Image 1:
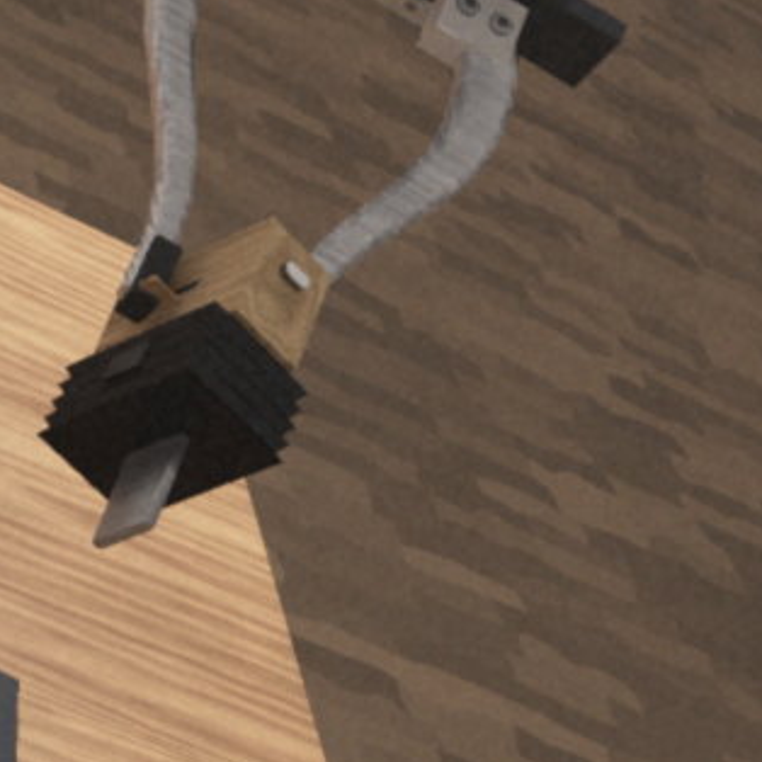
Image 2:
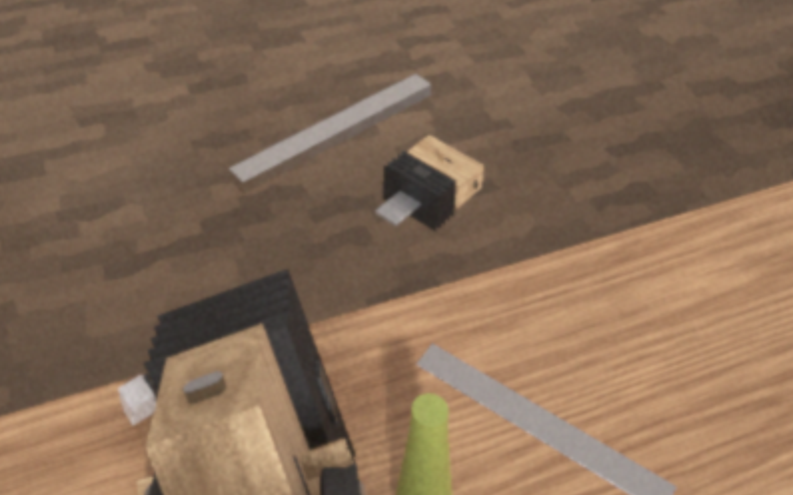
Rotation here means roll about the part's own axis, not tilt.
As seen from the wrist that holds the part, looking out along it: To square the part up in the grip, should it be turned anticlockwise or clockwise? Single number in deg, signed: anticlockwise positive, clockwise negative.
-20
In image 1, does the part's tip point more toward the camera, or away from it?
Toward
